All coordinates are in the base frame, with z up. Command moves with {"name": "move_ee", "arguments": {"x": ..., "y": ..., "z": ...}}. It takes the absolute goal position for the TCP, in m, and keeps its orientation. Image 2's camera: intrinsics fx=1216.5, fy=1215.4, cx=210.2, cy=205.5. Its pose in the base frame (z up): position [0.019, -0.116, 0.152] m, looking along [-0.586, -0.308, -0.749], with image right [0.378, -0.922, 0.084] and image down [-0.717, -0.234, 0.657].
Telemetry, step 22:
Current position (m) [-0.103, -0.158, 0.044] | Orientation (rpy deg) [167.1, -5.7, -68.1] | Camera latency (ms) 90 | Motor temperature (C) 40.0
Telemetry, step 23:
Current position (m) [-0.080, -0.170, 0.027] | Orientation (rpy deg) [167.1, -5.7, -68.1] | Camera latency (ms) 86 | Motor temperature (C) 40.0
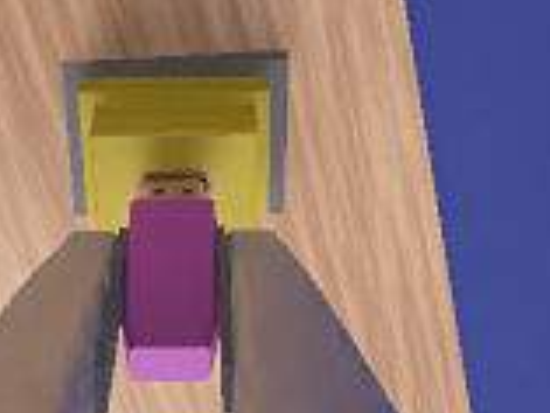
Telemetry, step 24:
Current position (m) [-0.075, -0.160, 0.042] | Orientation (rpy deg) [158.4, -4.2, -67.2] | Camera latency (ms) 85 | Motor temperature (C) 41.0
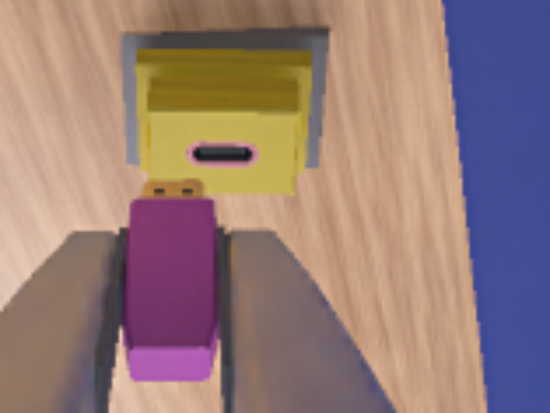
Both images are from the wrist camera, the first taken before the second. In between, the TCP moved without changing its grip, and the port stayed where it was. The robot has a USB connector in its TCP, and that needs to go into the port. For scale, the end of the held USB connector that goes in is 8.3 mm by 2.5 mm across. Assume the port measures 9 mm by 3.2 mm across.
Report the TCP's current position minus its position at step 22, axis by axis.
[0.028, -0.002, -0.002]
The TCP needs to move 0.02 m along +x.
{"name": "move_ee", "arguments": {"x": -0.055, "y": -0.160, "z": 0.042}}
